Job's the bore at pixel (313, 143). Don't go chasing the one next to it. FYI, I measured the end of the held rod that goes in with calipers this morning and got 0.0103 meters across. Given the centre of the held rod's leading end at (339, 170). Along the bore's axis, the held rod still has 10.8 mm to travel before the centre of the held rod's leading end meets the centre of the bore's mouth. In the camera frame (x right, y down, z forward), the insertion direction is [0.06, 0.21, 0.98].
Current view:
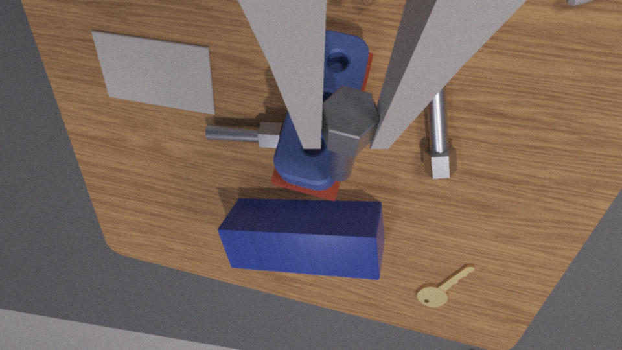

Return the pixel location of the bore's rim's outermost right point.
(324, 143)

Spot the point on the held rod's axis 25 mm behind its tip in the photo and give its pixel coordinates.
(343, 148)

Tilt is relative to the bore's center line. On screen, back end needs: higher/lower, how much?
Lower, 6°

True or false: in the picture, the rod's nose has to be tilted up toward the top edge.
True

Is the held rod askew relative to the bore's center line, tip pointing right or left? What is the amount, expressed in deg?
4° left

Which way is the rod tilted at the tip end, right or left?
Left

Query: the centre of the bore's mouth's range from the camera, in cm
17.6 cm

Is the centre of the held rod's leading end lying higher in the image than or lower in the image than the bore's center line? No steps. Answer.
lower

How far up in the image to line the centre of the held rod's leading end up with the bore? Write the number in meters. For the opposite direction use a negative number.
0.016

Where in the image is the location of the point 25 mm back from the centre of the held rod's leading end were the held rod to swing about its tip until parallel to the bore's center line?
(339, 155)

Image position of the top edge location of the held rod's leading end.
(339, 159)

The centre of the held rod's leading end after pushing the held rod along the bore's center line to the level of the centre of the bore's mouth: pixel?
(339, 175)
